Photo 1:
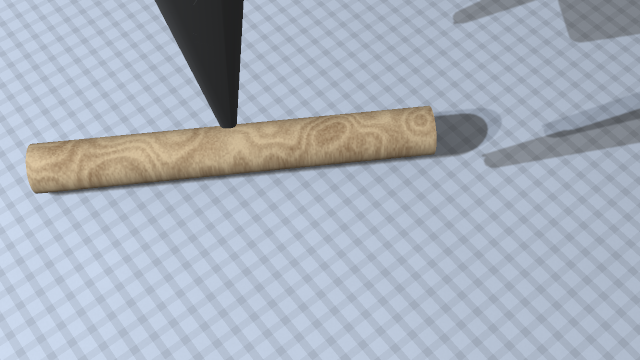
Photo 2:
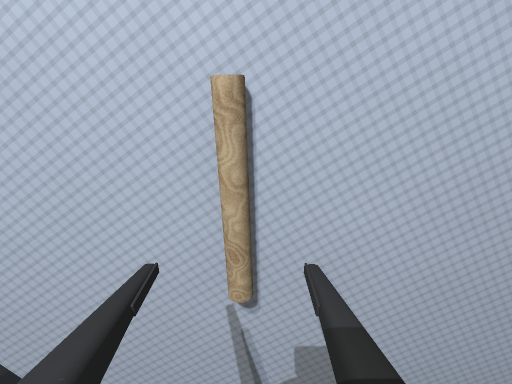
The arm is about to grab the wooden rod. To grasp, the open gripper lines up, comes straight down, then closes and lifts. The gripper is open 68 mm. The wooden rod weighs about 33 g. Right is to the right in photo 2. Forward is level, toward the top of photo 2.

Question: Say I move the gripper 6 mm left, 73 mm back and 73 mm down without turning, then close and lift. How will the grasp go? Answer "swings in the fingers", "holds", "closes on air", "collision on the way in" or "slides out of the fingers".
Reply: holds
